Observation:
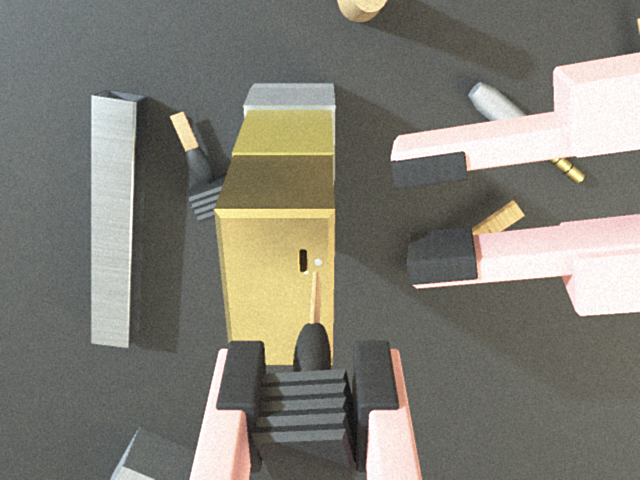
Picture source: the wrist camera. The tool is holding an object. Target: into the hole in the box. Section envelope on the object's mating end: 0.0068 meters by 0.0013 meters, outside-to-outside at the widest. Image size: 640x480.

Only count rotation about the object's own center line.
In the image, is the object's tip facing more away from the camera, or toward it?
Away
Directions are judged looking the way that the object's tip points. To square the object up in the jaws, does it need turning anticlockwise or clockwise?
Clockwise
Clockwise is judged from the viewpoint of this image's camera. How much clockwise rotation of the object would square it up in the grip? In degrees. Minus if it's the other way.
9.5
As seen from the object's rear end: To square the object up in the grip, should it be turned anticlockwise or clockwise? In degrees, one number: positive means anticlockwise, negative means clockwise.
-9.5
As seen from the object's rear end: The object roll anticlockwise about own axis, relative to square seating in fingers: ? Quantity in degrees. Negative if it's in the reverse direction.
9.5
